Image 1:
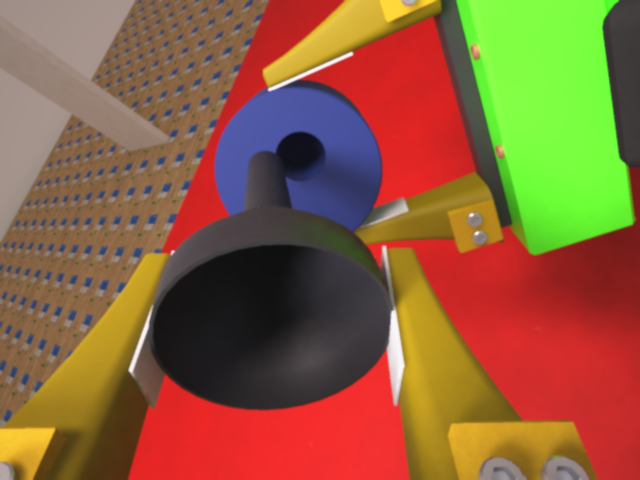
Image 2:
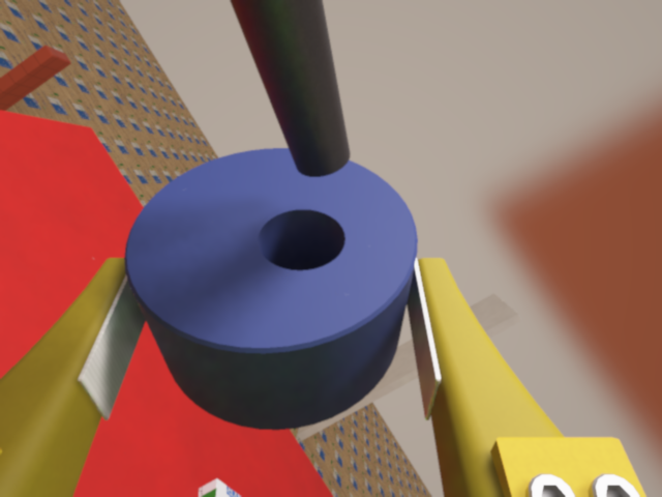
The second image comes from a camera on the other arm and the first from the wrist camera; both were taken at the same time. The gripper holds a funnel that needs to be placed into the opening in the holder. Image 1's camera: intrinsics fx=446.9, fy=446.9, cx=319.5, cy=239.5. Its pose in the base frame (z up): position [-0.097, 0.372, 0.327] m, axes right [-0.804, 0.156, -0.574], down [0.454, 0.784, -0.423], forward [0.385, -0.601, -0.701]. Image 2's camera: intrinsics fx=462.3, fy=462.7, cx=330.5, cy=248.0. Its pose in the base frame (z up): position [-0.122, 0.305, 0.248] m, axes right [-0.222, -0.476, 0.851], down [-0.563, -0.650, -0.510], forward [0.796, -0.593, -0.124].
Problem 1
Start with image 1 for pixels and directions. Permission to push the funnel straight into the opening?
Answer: No. Tilt the funnel's tail end 6° left and 12° up in the image, pivoting on its tip. Move the funnel 11 mm right. Then push it straight in.
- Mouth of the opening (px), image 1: (300, 157)
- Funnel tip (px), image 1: (265, 166)
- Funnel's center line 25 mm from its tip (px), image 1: (267, 206)
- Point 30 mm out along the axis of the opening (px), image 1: (298, 182)
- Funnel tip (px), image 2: (322, 159)
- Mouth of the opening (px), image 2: (301, 238)
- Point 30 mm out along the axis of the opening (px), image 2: (295, 104)
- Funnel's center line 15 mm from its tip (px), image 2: (303, 92)
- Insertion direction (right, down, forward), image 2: [-0.01, 0.70, 0.71]
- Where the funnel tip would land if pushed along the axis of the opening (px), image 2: (322, 205)
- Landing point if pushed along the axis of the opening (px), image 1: (268, 157)
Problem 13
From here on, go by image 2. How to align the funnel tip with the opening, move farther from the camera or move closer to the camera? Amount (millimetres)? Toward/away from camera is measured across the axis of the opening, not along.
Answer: 10 mm closer
